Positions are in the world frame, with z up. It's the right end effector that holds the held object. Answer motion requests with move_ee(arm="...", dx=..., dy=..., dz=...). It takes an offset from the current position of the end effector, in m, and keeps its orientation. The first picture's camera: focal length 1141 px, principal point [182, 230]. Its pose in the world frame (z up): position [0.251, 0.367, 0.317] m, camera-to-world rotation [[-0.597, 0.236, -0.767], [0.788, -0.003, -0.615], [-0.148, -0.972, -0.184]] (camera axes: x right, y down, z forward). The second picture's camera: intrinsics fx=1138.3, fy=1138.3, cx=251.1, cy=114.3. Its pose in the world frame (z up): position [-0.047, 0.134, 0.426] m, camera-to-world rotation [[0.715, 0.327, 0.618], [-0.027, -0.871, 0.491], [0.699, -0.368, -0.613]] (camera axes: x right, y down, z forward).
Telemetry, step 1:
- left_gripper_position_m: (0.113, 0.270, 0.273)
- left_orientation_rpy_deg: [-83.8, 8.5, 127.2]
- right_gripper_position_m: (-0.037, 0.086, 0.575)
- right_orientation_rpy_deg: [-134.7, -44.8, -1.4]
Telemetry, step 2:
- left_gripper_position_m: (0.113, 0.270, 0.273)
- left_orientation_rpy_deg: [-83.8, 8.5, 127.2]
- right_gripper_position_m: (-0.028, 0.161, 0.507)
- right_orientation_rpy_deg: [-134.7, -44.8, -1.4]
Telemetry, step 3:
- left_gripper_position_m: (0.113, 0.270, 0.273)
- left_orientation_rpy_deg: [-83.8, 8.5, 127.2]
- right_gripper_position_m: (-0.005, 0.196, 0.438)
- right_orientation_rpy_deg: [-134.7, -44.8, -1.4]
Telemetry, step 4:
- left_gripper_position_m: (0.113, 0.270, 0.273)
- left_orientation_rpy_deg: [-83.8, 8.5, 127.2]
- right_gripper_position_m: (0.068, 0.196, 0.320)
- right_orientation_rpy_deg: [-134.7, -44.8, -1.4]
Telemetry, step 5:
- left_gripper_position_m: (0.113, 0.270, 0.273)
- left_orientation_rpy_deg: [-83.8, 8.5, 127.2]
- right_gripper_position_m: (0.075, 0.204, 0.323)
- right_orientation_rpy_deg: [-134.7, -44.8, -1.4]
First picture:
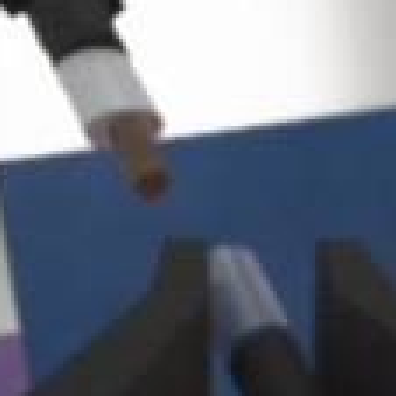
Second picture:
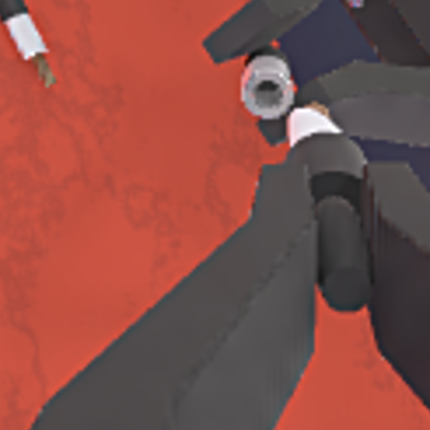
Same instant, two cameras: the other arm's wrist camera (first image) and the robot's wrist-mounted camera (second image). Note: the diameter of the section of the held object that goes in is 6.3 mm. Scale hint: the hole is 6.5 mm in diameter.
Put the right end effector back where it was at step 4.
move_ee(arm="right", dx=-0.007, dy=-0.008, dz=-0.003)
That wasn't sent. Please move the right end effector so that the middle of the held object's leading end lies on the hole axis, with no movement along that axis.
move_ee(arm="right", dx=-0.007, dy=0.001, dz=-0.006)
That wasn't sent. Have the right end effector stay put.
move_ee(arm="right", dx=0.000, dy=0.000, dz=0.000)
